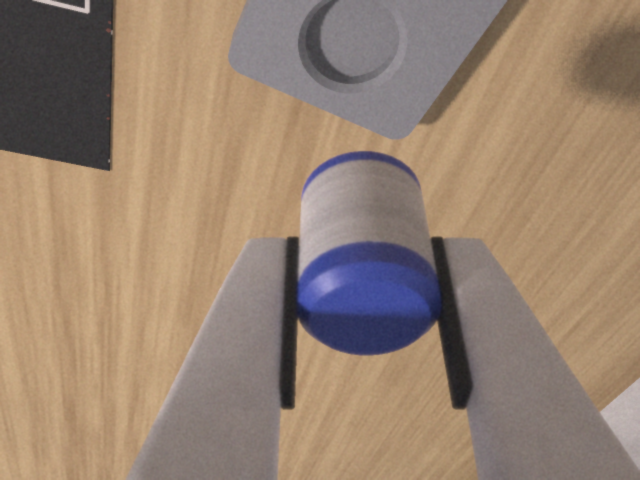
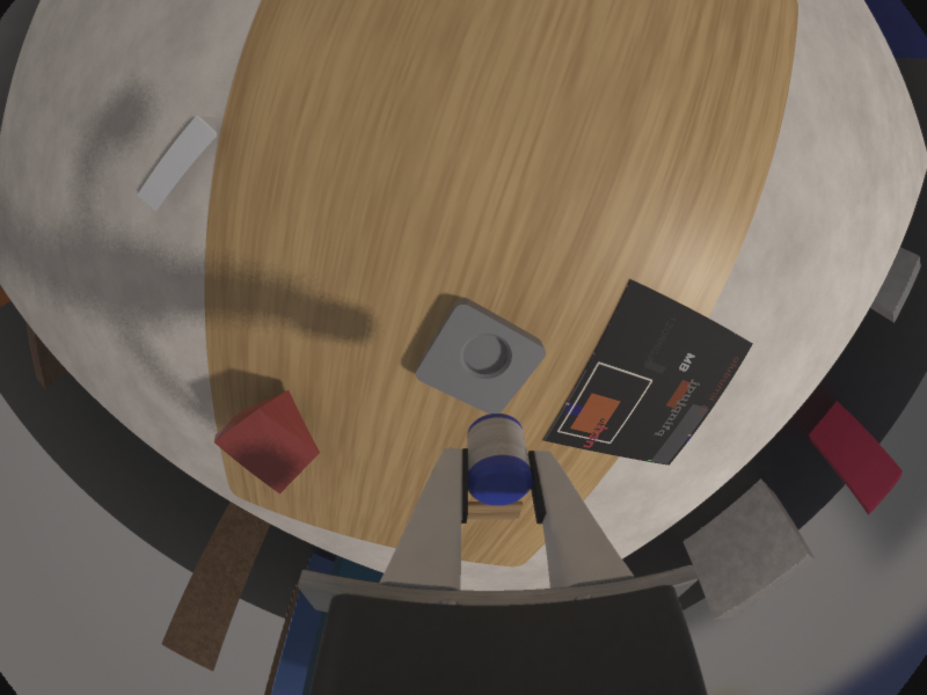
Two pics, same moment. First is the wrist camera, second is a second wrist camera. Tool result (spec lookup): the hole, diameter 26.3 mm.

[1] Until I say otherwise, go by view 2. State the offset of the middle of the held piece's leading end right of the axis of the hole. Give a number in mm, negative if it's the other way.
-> 1
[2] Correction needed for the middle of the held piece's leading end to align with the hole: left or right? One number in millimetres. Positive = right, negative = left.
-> -1
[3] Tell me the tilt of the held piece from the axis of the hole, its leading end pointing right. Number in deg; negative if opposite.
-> 0
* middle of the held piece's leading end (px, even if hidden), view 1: (360, 193)
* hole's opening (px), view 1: (352, 45)
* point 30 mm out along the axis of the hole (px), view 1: (357, 103)
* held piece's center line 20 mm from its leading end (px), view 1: (365, 266)
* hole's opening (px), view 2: (486, 357)
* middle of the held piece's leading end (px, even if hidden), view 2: (494, 431)
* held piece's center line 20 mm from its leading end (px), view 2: (498, 466)
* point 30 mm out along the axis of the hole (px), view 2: (488, 386)
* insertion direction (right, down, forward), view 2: [0.02, -0.46, 0.89]
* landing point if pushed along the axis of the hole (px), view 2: (487, 357)
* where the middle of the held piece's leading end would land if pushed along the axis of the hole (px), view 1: (349, 43)
